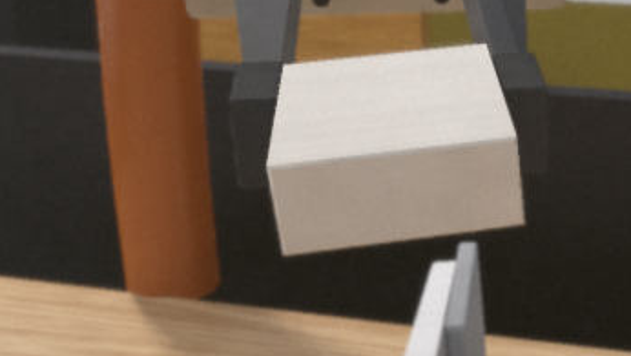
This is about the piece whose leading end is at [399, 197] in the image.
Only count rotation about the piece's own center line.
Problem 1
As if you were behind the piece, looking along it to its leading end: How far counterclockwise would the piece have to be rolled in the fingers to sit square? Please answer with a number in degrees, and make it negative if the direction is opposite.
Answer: 4
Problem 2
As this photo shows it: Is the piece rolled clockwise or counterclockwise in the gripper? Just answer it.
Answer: counterclockwise
